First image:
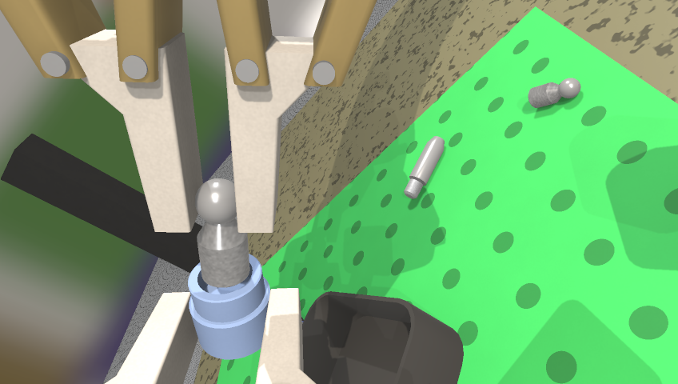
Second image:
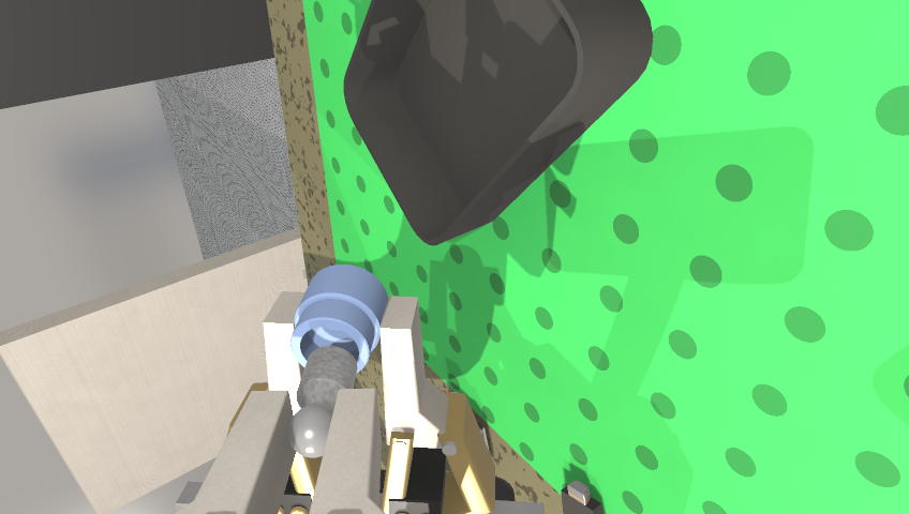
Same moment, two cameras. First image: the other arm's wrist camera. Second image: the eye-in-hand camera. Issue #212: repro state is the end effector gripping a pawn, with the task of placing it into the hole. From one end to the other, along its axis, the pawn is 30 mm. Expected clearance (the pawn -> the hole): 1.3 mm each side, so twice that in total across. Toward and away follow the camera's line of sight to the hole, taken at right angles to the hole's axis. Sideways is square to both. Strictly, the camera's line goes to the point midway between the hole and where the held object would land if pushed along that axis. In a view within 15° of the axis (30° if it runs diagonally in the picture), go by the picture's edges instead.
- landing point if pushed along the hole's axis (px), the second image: (335, 357)
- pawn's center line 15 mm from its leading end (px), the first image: (221, 229)
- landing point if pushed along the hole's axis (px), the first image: (227, 280)
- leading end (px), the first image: (226, 273)
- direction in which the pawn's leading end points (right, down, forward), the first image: [-0.05, 0.87, 0.49]
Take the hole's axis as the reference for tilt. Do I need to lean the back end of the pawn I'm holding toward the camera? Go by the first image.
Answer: Yes.
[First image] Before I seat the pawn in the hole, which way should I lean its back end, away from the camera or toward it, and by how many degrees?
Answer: Toward the camera, by 2.4 degrees.
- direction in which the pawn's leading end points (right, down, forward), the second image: [-0.01, -0.48, 0.88]
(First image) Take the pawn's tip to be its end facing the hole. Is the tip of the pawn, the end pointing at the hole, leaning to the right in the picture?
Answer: No
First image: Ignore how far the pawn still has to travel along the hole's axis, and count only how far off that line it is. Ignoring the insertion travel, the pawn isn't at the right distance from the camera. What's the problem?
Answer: It's too close to the camera.
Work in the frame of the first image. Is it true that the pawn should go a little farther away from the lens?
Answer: Yes
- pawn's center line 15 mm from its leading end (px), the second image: (322, 404)
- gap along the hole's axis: 3 mm
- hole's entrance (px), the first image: (225, 274)
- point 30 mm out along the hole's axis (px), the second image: (297, 438)
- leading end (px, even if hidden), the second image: (332, 364)
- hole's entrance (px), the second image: (329, 349)
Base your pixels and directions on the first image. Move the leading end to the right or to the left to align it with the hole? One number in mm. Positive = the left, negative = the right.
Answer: 0
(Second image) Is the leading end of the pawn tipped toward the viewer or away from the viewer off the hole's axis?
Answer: away
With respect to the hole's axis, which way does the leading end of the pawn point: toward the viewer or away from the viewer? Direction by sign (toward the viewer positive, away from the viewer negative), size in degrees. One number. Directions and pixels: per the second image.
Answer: -5.2
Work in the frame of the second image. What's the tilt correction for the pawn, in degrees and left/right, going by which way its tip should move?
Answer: 2.6° right
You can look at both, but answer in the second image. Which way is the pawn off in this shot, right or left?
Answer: It's off to the right.
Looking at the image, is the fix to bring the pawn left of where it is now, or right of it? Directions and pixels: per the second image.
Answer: The fix is to bring it left.
